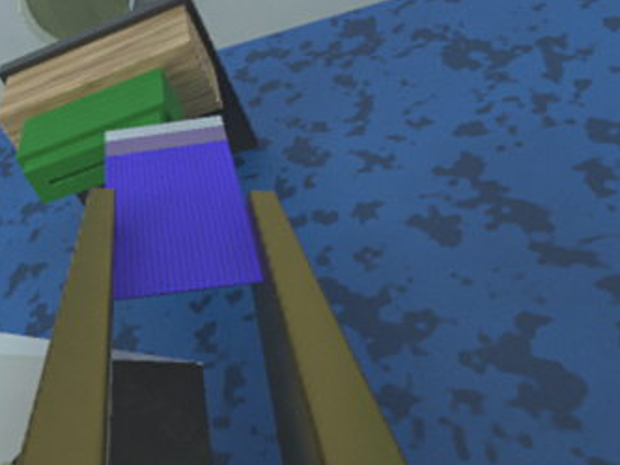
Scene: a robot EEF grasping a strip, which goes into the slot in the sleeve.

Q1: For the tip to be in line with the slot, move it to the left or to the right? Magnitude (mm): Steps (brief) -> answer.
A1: Tip at (162, 125), slot at (99, 165)
Gap along the axis ≈ 1.7 mm
Pushed straight in, it lands at (162, 121)
Its miss has a component of 62.5 px to the right
Scale that way ≈ 3.92 px/mm
Offset = 62.5 / 3.92 = 15.9 mm
So: Left, 15.9 mm
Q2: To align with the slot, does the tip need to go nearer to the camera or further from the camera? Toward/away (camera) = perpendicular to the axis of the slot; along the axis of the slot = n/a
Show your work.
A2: Tip at (162, 125), slot at (99, 165)
Gap along the axis ≈ 1.7 mm
Pushed straight in, it lands at (162, 121)
Its miss has a component of 44.4 px nearer to the camera
Scale that way ≈ 3.17 px/mm
Offset = 44.4 / 3.17 = 14.0 mm
So: Further
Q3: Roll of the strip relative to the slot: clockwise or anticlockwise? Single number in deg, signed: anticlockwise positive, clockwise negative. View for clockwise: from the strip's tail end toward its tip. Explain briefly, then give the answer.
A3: Across its tip, its midline runs from (107, 132) to (218, 117)
Matched to the slot, that would run from (112, 145) to (215, 104)
So it's rolled about 17° clockwise
So: -17
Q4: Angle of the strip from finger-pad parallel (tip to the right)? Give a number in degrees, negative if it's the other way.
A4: -2
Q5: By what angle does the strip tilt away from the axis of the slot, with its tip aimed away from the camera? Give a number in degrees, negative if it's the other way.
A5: +1
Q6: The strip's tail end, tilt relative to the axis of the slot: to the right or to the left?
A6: Right
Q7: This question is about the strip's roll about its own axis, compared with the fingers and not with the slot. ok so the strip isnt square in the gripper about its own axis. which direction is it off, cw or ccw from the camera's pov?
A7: ccw
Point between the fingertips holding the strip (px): (180, 211)
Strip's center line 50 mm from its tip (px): (184, 282)
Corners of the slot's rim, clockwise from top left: (49, 181), (149, 144), (151, 148), (52, 184)
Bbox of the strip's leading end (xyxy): [107, 115, 219, 134]
